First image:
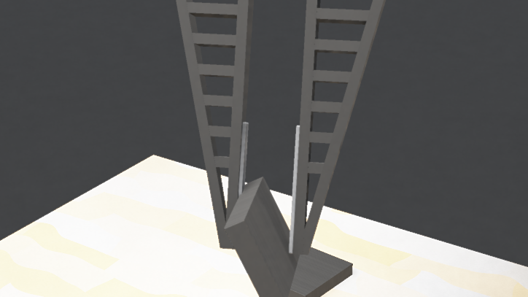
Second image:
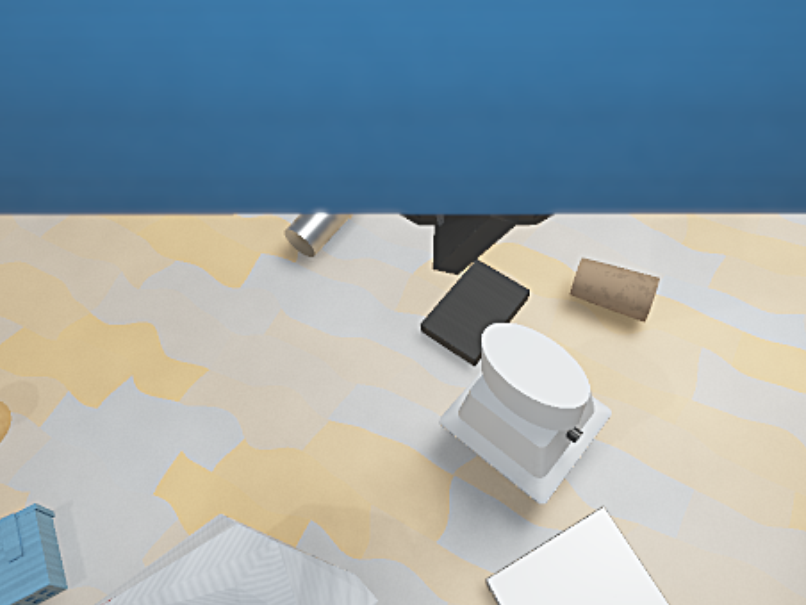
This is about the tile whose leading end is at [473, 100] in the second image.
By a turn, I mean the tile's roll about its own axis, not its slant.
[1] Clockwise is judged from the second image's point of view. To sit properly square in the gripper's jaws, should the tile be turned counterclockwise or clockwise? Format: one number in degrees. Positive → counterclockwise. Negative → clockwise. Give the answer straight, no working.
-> 28
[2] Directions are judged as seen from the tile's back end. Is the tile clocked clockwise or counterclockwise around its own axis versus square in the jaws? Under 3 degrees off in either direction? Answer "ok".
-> clockwise
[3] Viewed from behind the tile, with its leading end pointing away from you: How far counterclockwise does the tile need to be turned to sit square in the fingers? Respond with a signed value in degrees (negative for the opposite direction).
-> 28
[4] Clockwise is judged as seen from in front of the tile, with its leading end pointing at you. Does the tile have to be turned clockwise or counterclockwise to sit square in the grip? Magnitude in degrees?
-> 28 degrees clockwise
